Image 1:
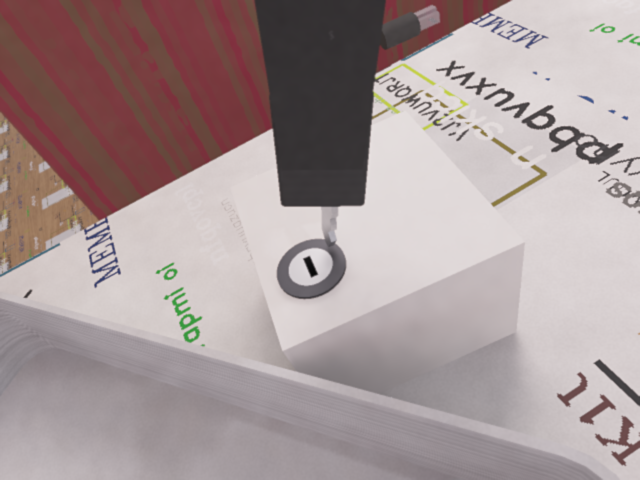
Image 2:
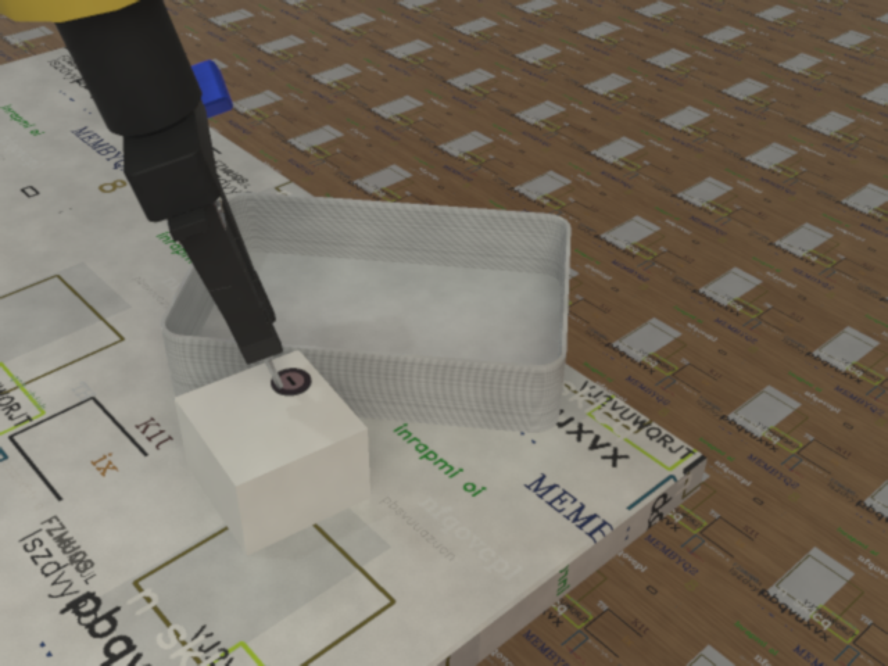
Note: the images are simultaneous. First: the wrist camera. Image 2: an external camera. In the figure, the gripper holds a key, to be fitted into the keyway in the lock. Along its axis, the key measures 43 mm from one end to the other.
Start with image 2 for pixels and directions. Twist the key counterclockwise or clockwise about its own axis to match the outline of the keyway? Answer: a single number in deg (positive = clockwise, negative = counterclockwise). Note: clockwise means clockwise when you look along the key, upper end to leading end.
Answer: 3
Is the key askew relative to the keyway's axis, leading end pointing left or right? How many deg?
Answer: right, 14 degrees
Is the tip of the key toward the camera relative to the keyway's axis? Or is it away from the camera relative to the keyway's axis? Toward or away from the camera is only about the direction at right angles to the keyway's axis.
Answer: toward
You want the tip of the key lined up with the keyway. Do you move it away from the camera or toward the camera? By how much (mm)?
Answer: away, 7 mm
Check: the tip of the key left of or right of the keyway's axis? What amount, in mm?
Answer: left, 6 mm
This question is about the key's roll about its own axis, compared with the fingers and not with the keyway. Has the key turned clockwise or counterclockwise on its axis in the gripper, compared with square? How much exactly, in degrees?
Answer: counterclockwise, 22 degrees
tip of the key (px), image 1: [329, 243]
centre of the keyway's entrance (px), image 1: [310, 266]
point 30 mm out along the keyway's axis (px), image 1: [279, 199]
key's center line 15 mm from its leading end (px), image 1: [329, 210]
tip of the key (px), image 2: [280, 387]
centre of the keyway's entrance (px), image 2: [291, 381]
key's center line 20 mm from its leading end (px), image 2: [267, 360]
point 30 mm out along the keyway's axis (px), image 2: [286, 338]
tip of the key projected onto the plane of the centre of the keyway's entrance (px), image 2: [280, 390]
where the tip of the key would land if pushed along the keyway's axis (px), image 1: [331, 247]
